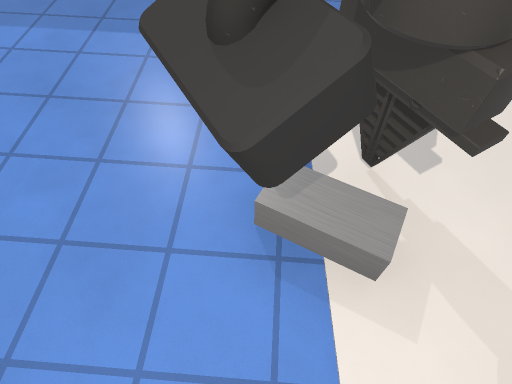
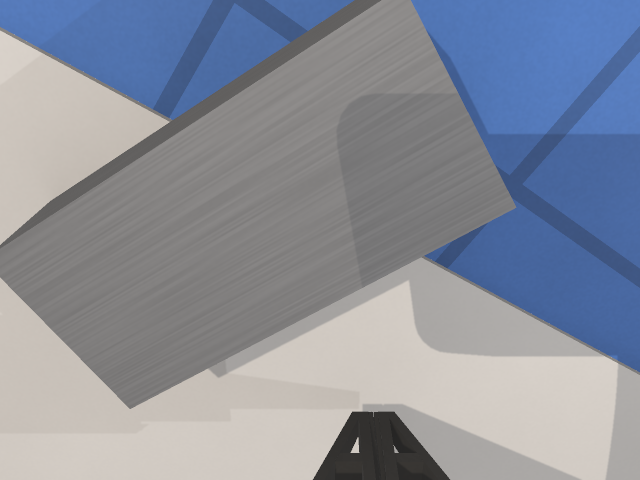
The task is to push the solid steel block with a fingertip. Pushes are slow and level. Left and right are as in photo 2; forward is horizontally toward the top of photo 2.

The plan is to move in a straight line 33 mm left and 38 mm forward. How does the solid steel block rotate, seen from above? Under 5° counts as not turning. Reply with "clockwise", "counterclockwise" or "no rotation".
clockwise

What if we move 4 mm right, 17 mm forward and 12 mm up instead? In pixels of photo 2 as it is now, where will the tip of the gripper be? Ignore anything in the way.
(401, 393)
